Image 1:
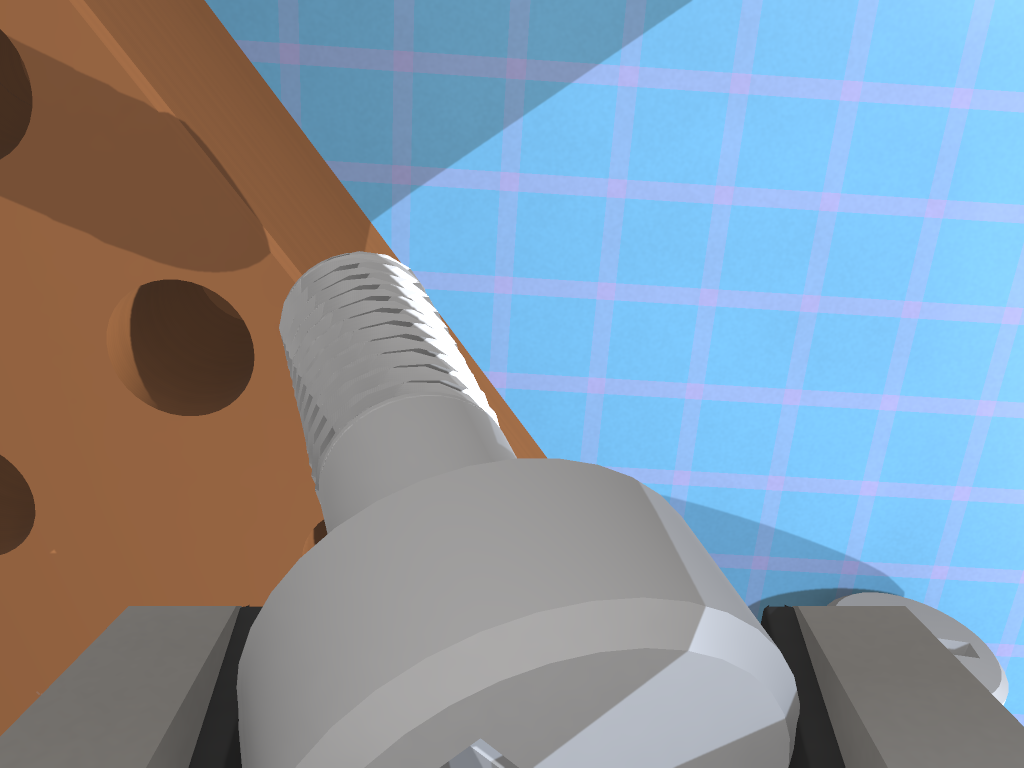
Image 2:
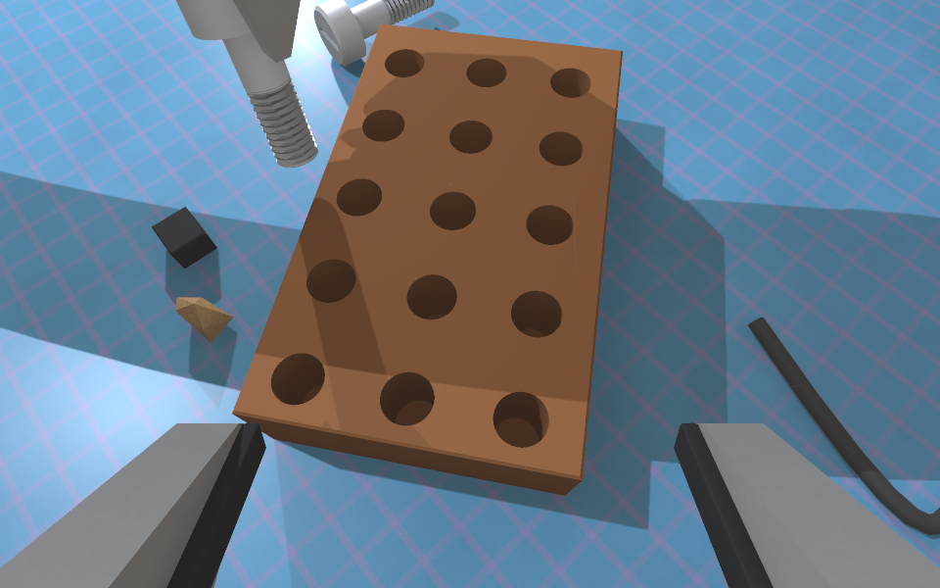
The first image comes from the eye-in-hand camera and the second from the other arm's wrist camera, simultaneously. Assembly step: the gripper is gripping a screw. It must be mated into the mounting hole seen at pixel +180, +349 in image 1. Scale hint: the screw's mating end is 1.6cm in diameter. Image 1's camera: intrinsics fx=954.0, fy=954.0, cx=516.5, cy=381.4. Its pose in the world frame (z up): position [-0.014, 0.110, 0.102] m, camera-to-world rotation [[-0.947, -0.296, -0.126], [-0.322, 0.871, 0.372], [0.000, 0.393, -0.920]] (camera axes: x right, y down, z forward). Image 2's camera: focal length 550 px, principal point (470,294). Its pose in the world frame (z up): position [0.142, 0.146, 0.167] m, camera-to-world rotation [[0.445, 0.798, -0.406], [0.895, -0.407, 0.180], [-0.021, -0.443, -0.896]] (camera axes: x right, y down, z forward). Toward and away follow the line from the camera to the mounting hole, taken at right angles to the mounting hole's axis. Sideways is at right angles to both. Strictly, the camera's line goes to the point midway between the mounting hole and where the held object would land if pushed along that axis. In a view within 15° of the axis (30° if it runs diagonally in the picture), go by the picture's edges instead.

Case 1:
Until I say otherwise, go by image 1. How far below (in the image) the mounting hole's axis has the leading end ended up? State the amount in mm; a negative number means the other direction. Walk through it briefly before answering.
Leading end at (355,319), mounting hole at (180,349)
Gap along the axis ≈ 10.7 mm
Pushed straight in, it lands at (370,288)
Its miss has a component of 62.1 px up in the image
Scale that way ≈ 8.2 px/mm
Offset = 62.1 / 8.2 = 7.6 mm
So: -7.6

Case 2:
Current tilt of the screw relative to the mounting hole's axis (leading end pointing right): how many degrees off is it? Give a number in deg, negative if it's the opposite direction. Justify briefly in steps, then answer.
Leading end at (355,319)
50 mm back along its center line: (494,679)
If it were straight, that would be at (216,616)
The difference has a component of 262.1 px right
At about 17.02 px/mm, that's 262.1 / 17.02 = 15.4 mm
Its rear end leans asin(15.4 / 50) = 18° that way, so its leading end points left
So: -18

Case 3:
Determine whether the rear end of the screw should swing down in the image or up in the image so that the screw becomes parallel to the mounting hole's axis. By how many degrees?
Up, 8°

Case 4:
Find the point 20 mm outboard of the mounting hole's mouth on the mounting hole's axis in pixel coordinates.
(114,423)

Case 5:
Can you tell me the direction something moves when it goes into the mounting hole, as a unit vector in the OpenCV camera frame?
[0.00, -0.39, 0.92]

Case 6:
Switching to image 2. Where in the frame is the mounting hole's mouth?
(359,197)

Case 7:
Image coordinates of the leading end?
(298,156)

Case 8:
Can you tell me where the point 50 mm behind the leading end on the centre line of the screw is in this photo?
(239,13)

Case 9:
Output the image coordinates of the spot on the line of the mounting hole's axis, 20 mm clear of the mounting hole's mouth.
(347,162)

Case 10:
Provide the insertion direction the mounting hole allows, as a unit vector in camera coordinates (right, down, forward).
[0.02, 0.44, 0.90]

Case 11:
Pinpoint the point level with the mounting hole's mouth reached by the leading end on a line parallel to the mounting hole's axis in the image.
(306,175)

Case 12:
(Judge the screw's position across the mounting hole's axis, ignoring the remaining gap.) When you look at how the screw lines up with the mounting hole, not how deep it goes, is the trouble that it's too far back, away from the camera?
Yes
